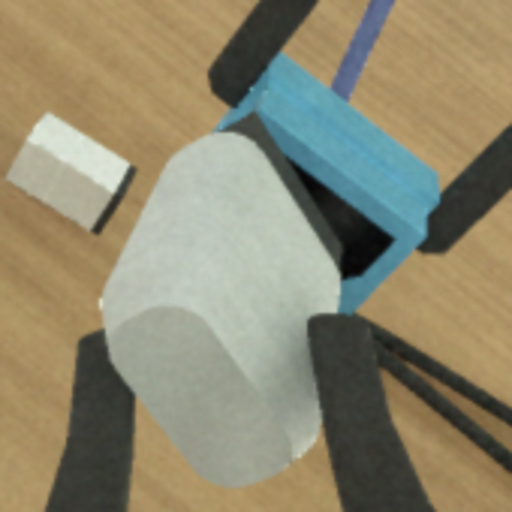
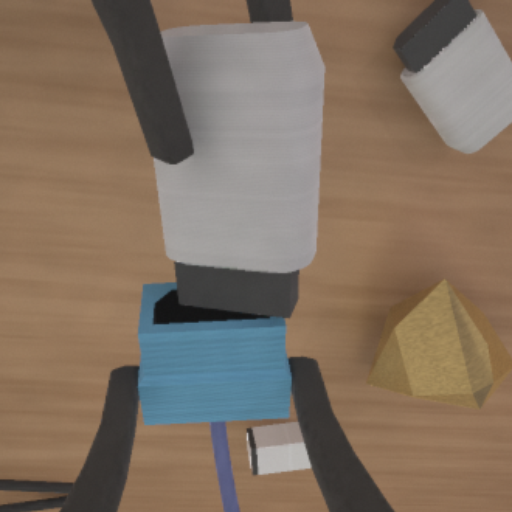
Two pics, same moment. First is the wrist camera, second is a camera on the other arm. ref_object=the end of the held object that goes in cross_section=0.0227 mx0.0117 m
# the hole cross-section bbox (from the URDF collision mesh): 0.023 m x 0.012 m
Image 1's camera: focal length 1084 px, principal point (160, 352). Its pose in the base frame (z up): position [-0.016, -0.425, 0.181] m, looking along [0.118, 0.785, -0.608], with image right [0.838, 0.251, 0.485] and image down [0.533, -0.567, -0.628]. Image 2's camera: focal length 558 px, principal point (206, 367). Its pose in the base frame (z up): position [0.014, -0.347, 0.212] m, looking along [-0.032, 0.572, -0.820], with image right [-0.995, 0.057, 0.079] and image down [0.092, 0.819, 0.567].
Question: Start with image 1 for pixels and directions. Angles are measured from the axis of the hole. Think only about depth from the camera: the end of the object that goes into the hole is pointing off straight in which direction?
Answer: Toward the camera

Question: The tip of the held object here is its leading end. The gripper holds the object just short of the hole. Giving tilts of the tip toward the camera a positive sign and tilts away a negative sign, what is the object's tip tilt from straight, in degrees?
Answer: +4°

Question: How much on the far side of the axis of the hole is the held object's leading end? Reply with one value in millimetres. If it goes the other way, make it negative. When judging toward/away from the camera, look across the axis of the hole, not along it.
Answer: -2

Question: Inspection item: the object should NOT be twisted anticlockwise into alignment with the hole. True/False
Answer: False

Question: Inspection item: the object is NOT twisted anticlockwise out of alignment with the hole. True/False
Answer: True

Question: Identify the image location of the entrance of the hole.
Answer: (303, 221)

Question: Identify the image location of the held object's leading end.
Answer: (263, 198)

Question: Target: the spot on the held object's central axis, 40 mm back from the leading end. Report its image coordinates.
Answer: (212, 362)

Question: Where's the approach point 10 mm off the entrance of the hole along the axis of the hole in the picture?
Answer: (296, 251)

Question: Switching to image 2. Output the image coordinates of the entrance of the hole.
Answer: (210, 303)

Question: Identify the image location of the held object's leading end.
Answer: (241, 297)

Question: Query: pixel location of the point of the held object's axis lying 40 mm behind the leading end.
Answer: (232, 79)

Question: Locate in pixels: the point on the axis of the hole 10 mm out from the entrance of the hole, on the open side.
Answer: (208, 260)

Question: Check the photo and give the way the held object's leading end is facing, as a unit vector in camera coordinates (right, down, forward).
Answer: [0.08, 0.79, 0.61]

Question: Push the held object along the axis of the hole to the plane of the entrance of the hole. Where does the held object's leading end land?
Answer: (241, 300)

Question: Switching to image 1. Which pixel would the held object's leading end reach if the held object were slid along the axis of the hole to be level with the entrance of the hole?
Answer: (263, 196)

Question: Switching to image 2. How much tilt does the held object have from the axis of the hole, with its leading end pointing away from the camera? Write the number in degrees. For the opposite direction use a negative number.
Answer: -4

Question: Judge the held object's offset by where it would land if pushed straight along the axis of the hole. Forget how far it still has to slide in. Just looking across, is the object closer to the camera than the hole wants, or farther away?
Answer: farther away

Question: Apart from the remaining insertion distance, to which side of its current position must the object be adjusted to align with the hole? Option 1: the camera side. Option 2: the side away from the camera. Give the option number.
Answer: 1
